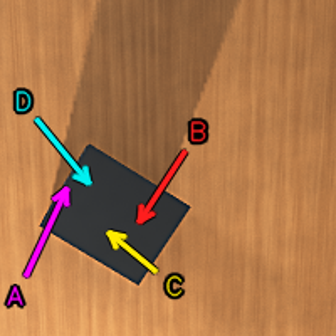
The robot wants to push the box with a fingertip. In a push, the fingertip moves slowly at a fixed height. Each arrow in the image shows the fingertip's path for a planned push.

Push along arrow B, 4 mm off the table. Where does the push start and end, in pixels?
From (184, 152) to (139, 221)

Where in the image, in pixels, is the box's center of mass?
(109, 207)

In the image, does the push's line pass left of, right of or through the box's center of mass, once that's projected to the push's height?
Right of it

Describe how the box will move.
It slides, and turns clockwise by about 45° (seen from above).
